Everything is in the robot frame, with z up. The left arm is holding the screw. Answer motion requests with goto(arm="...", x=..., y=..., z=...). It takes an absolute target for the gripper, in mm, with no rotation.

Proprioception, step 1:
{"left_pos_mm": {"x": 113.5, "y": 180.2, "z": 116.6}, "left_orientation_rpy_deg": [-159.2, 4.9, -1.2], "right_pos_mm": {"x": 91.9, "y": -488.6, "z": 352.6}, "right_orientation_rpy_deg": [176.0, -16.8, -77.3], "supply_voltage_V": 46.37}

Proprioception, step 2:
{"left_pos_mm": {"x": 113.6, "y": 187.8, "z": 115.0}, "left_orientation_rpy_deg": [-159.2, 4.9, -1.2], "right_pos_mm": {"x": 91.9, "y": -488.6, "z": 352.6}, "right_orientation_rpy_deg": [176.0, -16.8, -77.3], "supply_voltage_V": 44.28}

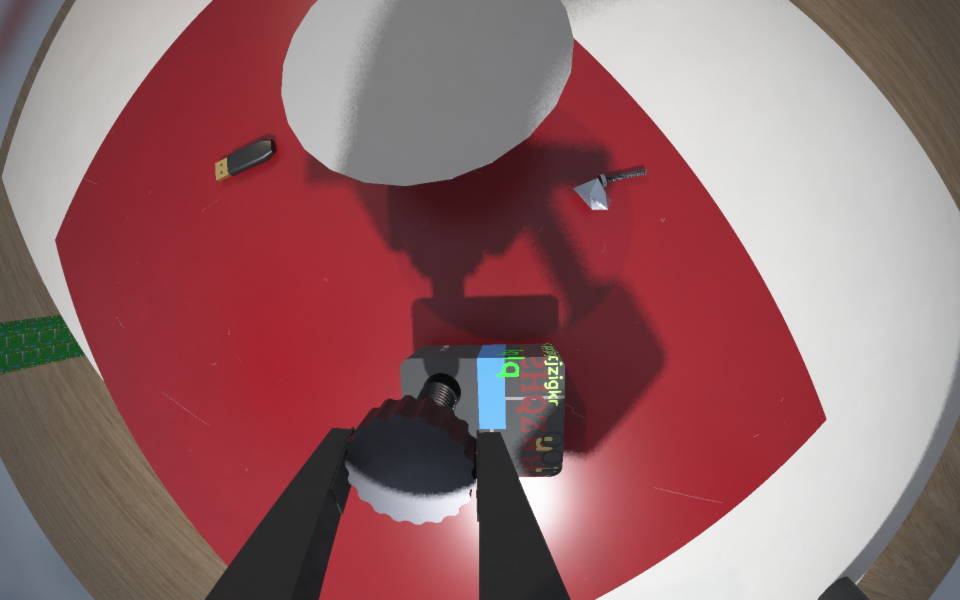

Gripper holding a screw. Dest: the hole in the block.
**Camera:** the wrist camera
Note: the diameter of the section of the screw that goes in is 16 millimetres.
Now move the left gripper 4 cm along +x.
goto(arm="left", x=153.6, y=187.8, z=115.0)
